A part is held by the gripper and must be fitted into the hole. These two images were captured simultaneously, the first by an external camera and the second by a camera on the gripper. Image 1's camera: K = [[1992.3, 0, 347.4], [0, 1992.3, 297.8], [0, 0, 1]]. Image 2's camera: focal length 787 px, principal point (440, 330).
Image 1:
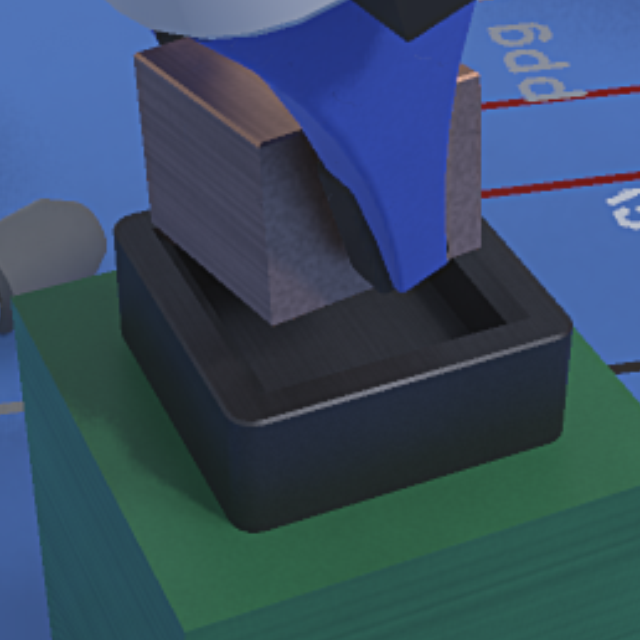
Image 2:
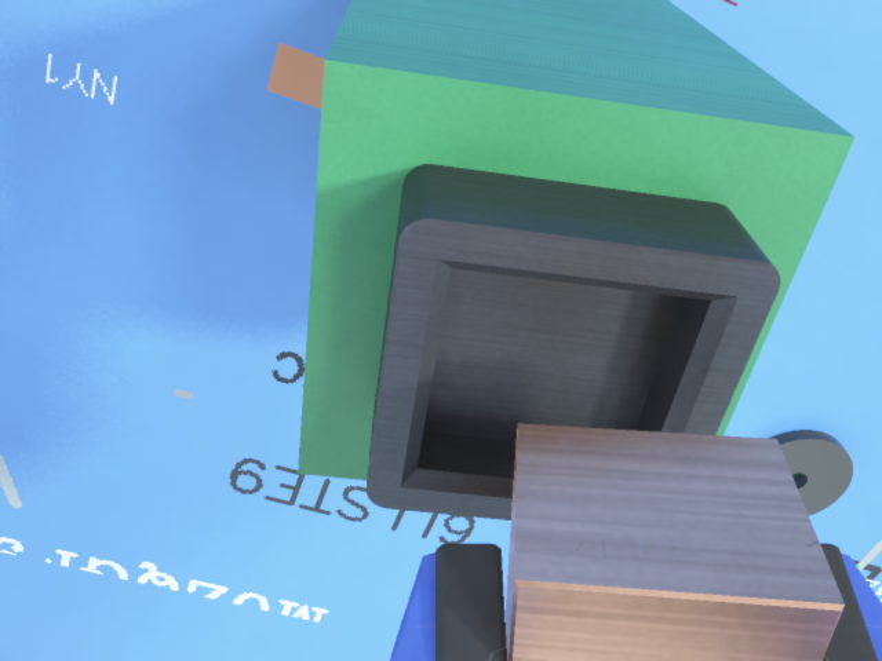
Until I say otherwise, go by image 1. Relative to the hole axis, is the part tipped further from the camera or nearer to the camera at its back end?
Further

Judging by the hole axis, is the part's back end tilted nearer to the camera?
No

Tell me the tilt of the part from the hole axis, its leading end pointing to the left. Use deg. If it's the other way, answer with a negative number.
-2.8

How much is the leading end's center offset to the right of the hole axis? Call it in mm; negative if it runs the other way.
-3

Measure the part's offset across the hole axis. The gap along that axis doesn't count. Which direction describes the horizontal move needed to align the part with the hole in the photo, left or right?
Right

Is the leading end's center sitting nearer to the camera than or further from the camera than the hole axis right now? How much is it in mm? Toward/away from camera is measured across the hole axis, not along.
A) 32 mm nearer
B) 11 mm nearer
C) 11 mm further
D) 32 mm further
B

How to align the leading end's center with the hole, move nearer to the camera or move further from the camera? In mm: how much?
Further, 11 mm

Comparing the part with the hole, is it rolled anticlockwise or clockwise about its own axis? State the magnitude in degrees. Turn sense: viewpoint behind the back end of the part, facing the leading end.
Anticlockwise, 8.4°

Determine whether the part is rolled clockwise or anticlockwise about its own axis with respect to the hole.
Anticlockwise
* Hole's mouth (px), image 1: (336, 271)
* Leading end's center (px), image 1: (313, 236)
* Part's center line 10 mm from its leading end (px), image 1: (309, 161)
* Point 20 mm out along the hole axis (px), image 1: (337, 138)
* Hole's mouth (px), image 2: (556, 399)
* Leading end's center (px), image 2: (629, 520)
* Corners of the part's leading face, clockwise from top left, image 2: (517, 421), (776, 436), (726, 606), (506, 589)
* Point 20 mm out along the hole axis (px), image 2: (581, 513)
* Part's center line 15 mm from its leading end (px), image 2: (644, 625)
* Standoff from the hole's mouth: 13 mm
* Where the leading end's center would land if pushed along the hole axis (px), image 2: (608, 446)
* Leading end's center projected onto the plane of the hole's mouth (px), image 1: (314, 325)

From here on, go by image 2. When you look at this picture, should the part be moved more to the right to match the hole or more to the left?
left
